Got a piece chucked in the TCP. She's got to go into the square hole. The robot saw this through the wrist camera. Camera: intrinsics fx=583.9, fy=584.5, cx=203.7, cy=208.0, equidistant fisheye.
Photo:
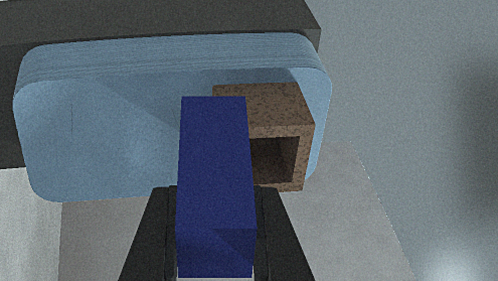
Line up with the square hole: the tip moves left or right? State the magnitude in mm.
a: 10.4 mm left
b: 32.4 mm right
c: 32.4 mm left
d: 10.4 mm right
d
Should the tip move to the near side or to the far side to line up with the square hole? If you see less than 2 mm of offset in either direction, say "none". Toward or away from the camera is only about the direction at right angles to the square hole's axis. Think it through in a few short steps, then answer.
Tip at [213, 121], square hole at [265, 161]
Gap along the axis ≈ 3.4 mm
Pushed straight in, it lands at [211, 112]
Its miss has a component of 61.3 px to the near side
Scale that way ≈ 2.85 px/mm
Offset = 61.3 / 2.85 = 21.5 mm
Final answer: Far side
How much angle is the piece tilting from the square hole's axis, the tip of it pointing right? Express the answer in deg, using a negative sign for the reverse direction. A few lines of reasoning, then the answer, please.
Tip at [213, 121]
30 mm back along its center line: [214, 209]
If it were straight, that would be at [232, 209]
The difference has a component of 17.3 px left
At about 4.75 px/mm, that's 17.3 / 4.75 = 3.6 mm
Its rear end leans asin(3.6 / 30) = 7° that way, so its tip points right
Final answer: 7
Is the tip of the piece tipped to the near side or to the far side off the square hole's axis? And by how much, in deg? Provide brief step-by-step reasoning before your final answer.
Tip at [213, 121]
30 mm back along its center line: [214, 209]
If it were straight, that would be at [232, 209]
The difference has a component of 3.4 px to the near side
At about 3.22 px/mm, that's 3.4 / 3.22 = 1.1 mm
Its rear end leans asin(1.1 / 30) = 2° that way, so its tip points to the far side
Final answer: Far side, 2°
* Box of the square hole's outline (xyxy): [232, 136, 300, 186]
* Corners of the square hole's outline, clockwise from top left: [236, 139], [300, 136], [291, 182], [232, 186]
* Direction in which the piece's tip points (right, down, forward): [0.00, -0.73, 0.69]
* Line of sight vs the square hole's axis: 44°
